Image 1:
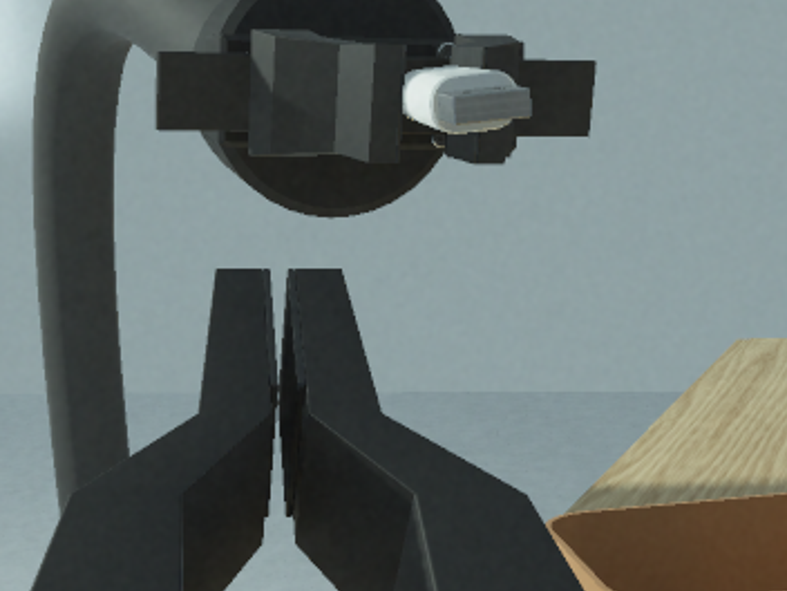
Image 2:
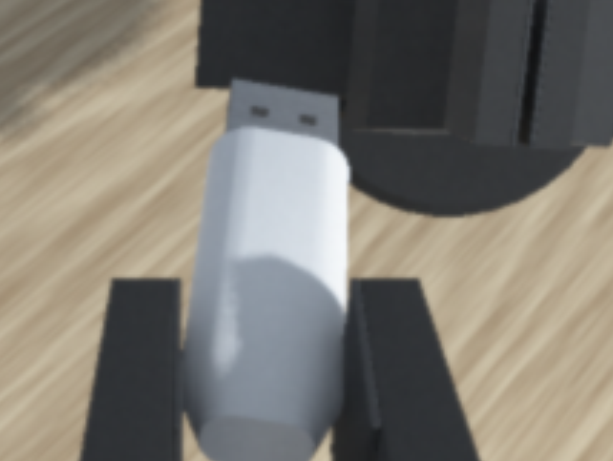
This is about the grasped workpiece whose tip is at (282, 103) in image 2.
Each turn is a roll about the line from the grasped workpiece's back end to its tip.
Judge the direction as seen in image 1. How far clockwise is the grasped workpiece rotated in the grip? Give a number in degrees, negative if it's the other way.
-7.6

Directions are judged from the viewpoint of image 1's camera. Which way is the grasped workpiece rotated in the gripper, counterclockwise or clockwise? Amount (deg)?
7.6 deg counterclockwise

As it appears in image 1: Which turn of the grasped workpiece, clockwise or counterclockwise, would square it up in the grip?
Clockwise

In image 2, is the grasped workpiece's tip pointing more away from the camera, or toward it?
Away

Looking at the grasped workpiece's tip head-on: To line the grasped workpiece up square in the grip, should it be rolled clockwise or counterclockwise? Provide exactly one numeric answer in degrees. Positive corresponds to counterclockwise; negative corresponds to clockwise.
-7.6
